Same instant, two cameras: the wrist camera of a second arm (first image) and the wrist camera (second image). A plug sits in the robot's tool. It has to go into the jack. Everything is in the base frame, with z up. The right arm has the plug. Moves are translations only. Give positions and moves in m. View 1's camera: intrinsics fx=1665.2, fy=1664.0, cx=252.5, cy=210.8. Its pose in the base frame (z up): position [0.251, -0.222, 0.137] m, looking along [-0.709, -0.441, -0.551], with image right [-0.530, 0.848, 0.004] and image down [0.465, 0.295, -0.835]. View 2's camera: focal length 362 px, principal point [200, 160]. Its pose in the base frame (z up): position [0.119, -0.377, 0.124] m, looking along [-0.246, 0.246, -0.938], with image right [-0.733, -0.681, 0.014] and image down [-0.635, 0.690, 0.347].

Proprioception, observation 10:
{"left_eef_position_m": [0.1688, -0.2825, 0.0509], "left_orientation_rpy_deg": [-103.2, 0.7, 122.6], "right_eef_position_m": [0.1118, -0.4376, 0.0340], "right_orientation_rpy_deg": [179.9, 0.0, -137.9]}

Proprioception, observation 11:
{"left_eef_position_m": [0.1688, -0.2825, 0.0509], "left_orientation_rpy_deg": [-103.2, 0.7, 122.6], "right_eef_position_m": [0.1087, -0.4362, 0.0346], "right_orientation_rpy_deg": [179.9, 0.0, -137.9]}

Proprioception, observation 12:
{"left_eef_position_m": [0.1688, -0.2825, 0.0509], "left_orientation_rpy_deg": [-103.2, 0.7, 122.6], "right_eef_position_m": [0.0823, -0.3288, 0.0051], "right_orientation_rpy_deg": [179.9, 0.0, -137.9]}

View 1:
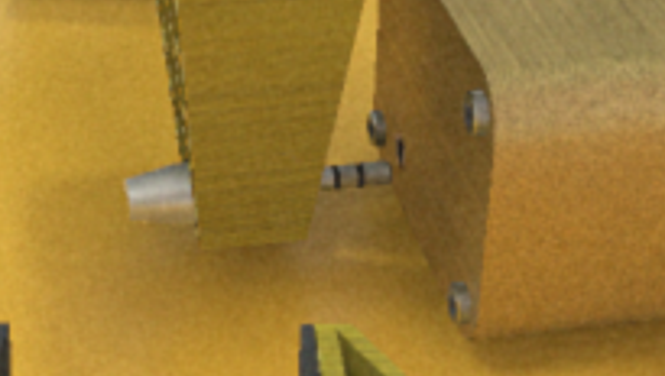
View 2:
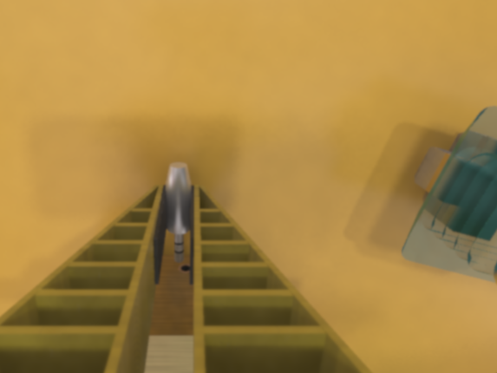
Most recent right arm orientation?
[179.9, 0.0, -137.9]
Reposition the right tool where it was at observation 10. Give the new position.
[0.1118, -0.4376, 0.0340]
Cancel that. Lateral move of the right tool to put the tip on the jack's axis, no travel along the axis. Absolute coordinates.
[0.0804, -0.3305, 0.0069]
